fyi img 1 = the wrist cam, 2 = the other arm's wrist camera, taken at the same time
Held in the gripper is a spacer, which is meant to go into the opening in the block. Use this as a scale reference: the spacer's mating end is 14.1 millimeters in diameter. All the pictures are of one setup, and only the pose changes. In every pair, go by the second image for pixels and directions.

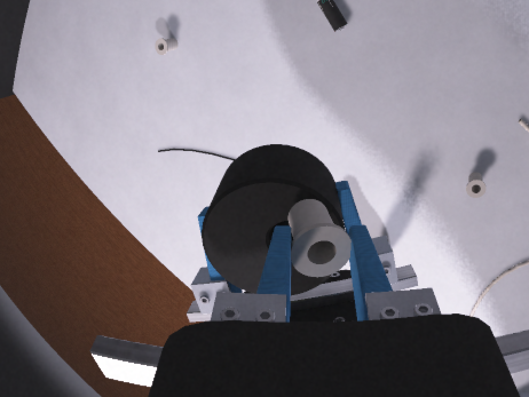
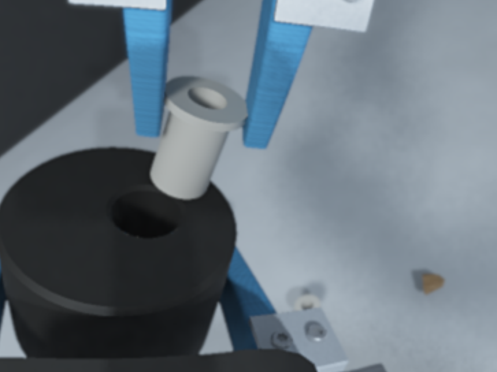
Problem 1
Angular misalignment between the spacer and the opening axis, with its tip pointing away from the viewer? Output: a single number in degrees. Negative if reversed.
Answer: 0

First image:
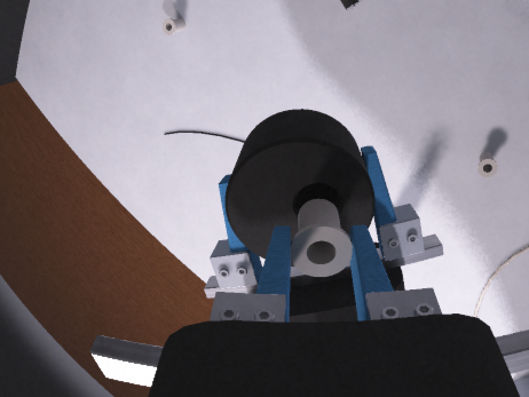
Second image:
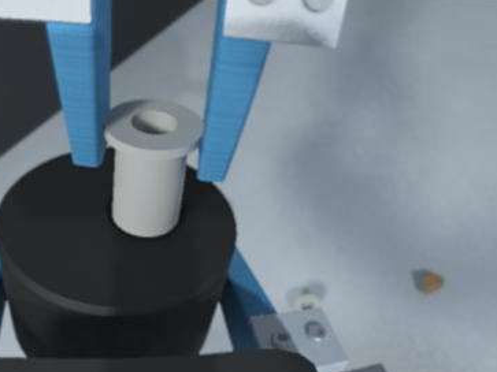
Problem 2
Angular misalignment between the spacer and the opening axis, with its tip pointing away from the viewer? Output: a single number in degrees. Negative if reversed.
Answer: -1
